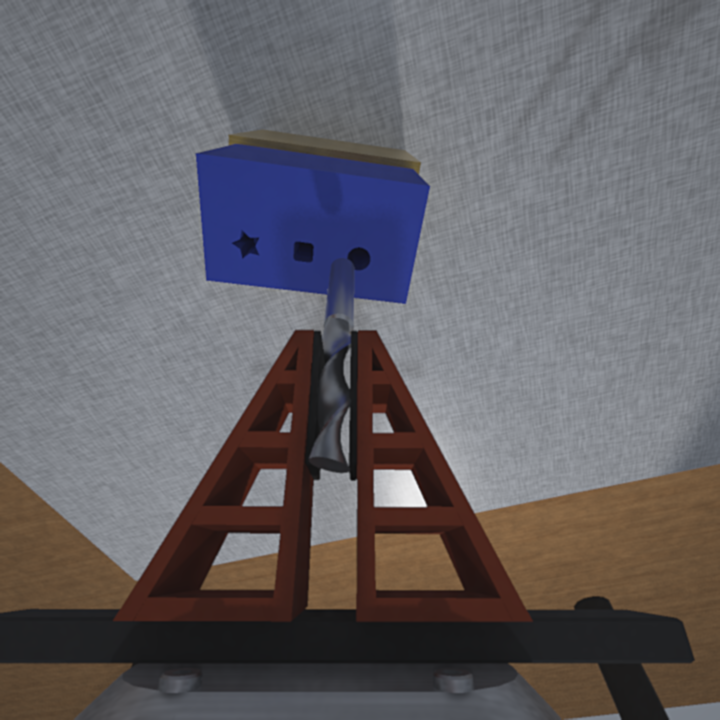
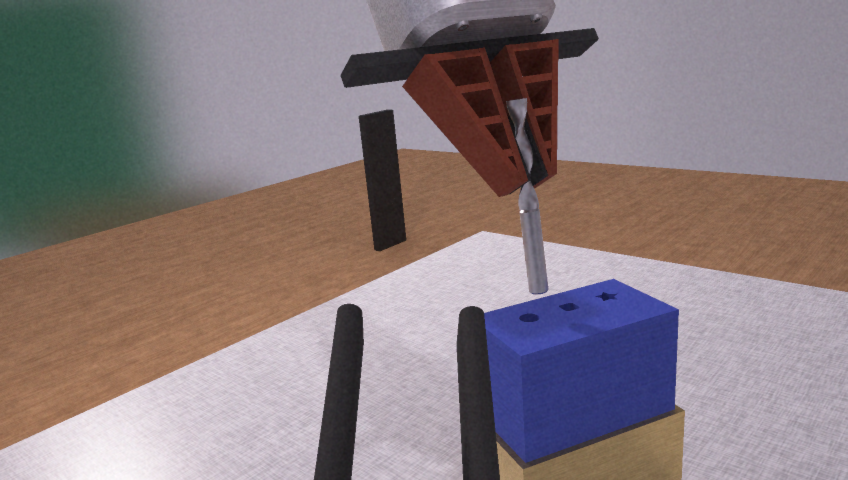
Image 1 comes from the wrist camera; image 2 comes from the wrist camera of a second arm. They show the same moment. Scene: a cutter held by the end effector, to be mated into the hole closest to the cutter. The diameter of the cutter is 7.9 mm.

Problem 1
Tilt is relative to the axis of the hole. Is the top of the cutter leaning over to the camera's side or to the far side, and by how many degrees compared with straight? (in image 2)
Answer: To the far side, 6 degrees.
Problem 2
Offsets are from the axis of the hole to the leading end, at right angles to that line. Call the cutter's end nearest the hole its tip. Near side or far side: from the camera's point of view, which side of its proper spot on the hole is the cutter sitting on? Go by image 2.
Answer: Far side
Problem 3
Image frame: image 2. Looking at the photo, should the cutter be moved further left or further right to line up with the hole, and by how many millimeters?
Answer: Further left, 4.2 mm
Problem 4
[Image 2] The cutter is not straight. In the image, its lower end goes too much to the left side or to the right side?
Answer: right
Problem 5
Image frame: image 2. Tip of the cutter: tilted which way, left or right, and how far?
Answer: 5° to the right
